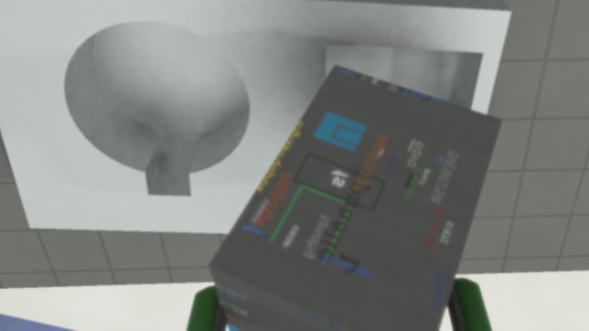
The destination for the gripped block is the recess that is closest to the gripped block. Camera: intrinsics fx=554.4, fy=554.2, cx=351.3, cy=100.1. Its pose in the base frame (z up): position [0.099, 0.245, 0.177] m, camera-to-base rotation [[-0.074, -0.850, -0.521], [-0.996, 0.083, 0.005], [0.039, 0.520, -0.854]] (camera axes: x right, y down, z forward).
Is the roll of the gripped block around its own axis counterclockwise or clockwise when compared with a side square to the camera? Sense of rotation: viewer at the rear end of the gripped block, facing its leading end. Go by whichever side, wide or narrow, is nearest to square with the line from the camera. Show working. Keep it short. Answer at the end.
Across its leading end, its midline runs from [332, 118] to [482, 171]
Square to the camera, that would run from [333, 112] to [479, 177]
So it's rolled about 8° counterclockwise
So: counterclockwise

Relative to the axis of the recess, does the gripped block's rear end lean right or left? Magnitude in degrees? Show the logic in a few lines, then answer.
Leading end at [405, 144]
50 mm back along its center line: [337, 298]
If it were straight, that would be at [433, 280]
The difference has a component of 101.5 px left
At about 4.44 px/mm, that's 101.5 / 4.44 = 22.9 mm
Its rear end leans asin(22.9 / 50) = 27° that way, so its leading end points right
So: left, 27°

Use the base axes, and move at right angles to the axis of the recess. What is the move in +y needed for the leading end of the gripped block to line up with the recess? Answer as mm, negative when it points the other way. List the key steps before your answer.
Move right ≈ -0.7 mm, along [0.14, -0.99, 0.00]
Move away from the camera ≈ 2.7 mm, along [-0.99, -0.14, 0.00]
y: -0.7 × -0.99 + 2.7 × -0.14 = 0.3 mm
So: 0.3

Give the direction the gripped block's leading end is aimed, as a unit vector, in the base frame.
[0.22, -0.43, -0.88]

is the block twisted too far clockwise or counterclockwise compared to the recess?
clockwise

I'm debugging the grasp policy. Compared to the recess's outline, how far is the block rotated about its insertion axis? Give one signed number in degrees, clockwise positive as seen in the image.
2°

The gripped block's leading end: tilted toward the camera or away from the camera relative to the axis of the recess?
toward

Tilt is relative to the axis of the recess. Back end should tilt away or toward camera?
toward

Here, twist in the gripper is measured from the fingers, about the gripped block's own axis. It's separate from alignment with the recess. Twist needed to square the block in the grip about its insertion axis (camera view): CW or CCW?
CCW

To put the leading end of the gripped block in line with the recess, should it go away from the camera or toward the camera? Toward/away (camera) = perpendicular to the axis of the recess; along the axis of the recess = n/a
away

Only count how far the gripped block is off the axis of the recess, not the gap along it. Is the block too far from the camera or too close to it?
Too close to the camera, by 2.7 mm.

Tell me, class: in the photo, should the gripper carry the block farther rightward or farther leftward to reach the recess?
It should carry it farther leftward.

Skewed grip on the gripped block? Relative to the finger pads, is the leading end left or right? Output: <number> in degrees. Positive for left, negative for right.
-25

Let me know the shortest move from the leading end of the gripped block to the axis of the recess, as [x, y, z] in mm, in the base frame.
[-2.7, 0.3, 0.0]

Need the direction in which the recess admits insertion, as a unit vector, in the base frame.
[0.00, 0.00, -1.00]
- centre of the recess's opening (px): [396, 115]
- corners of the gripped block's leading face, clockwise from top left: [335, 63], [502, 119], [465, 213], [331, 163]
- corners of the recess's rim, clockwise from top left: [327, 44], [483, 52], [456, 175], [319, 170]
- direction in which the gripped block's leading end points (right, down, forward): [0.38, -0.67, 0.63]
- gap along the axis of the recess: 19.9 mm
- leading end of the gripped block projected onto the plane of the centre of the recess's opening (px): [397, 107]
